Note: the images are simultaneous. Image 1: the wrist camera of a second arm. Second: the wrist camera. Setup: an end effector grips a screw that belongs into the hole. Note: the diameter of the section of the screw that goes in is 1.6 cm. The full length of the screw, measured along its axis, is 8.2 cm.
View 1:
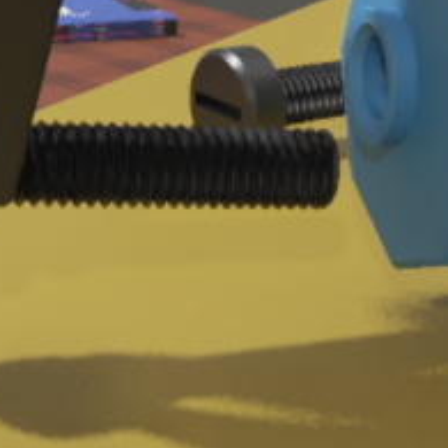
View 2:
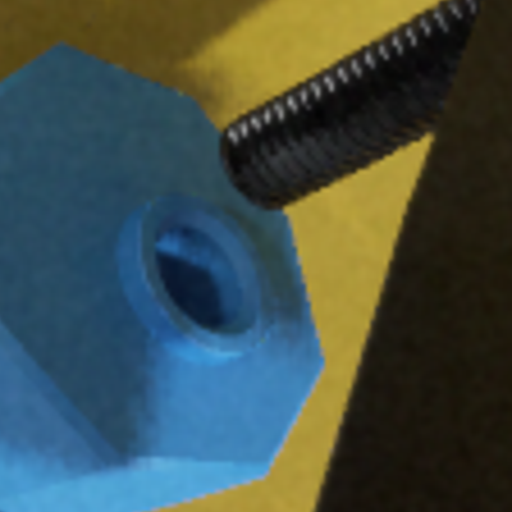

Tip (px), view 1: (325,169)
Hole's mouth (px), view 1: (367,77)
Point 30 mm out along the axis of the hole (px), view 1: (214,82)
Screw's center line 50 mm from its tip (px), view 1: (66,164)
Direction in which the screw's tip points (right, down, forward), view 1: [0.91, -0.02, 0.42]
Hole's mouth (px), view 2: (209,272)
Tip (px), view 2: (255,165)
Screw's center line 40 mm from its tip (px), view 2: (453,58)
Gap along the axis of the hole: 7.6 mm
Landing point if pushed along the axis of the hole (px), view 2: (222,183)
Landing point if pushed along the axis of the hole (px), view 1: (362,167)
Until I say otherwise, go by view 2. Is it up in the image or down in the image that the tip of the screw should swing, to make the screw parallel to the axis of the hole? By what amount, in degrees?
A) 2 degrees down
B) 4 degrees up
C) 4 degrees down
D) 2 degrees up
A
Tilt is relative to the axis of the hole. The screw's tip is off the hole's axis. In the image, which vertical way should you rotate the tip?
Down
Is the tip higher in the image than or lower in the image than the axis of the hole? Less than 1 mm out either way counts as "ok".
Higher
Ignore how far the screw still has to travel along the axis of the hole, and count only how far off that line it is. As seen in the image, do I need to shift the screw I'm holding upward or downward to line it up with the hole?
downward
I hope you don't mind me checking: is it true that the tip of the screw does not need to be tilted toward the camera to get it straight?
No
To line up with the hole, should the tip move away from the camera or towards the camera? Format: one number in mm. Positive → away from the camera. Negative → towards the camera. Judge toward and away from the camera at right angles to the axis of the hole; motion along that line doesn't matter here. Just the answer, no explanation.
-14.0
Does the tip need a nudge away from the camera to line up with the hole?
No
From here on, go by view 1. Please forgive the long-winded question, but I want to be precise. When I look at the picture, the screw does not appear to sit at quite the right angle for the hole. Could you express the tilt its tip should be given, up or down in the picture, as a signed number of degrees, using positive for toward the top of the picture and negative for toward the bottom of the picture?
+4°
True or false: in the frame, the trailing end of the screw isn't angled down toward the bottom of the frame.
True
